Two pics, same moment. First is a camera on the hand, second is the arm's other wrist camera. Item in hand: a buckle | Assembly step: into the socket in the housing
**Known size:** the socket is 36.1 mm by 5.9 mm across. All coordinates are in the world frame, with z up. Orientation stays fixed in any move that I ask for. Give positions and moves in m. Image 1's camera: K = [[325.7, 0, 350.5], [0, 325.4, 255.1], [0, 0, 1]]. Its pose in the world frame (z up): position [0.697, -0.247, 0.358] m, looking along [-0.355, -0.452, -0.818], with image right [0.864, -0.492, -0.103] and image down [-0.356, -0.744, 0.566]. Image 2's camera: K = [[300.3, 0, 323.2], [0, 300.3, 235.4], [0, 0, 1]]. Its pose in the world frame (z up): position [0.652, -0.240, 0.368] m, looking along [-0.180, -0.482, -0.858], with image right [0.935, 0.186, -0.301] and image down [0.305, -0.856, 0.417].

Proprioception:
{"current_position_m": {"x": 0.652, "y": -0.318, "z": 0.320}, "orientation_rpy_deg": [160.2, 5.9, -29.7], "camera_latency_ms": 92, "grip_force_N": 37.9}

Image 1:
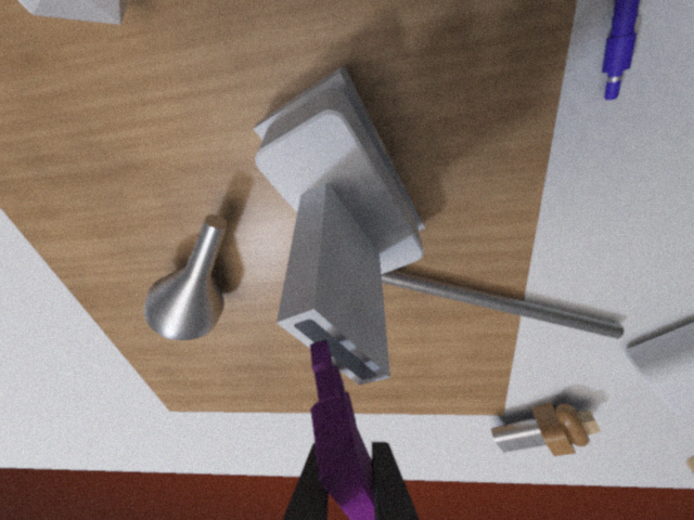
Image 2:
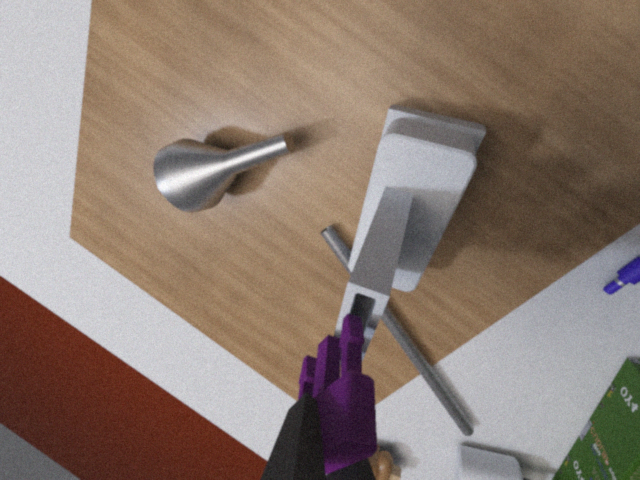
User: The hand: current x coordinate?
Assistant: 0.652

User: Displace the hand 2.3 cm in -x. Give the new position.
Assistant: {"x": 0.629, "y": -0.318, "z": 0.320}

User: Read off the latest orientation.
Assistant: [160.2, 5.9, -29.7]
